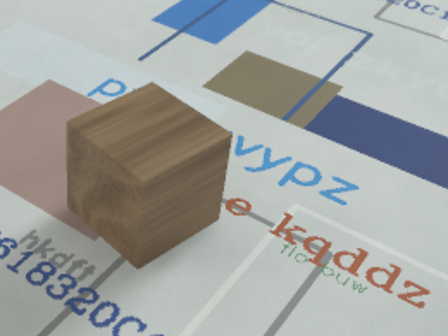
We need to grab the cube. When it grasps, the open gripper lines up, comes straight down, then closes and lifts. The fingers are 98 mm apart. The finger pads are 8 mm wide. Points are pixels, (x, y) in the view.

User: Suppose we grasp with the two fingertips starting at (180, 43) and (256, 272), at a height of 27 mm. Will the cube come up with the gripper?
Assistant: No.
